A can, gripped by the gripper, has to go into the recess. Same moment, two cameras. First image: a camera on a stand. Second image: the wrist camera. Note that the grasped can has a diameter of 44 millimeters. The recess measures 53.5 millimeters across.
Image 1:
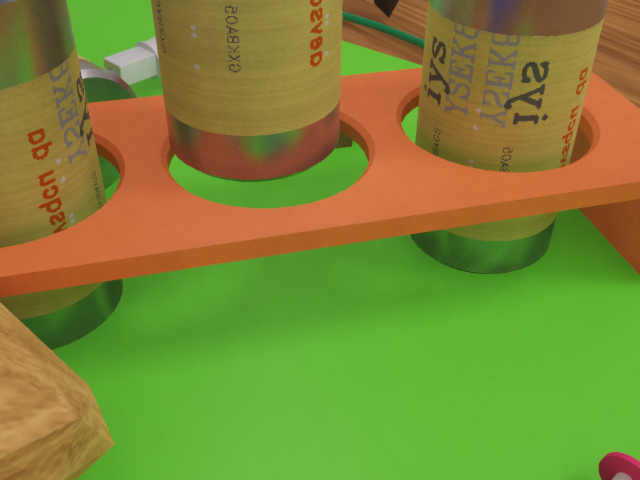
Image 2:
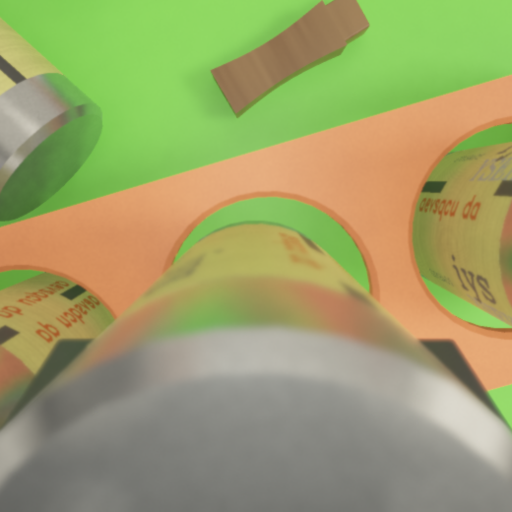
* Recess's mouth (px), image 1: (268, 147)
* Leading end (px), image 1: (255, 140)
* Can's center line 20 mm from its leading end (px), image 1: (251, 69)
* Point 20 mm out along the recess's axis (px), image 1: (265, 77)
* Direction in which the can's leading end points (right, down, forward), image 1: [-0.01, 0.80, 0.61]
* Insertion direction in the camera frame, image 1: [-0.01, 0.80, 0.61]
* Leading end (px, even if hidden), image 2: (255, 307)
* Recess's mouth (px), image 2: (269, 302)
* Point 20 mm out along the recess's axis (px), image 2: (271, 325)
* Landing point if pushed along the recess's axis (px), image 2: (255, 305)
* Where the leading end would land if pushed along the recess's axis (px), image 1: (255, 148)
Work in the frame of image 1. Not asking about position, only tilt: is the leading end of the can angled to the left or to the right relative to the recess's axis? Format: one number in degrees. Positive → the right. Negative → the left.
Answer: 0
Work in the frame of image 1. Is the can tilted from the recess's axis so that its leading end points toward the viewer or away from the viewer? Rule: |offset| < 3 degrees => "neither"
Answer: neither
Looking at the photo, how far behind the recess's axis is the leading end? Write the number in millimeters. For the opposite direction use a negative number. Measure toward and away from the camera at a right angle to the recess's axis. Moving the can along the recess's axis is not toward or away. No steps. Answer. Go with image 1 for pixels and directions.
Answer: -0.3
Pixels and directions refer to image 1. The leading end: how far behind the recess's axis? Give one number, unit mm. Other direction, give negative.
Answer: -0.3
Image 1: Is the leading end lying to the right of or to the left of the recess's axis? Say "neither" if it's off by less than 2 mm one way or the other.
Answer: Left
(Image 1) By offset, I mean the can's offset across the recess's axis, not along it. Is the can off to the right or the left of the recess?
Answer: It's off to the left.
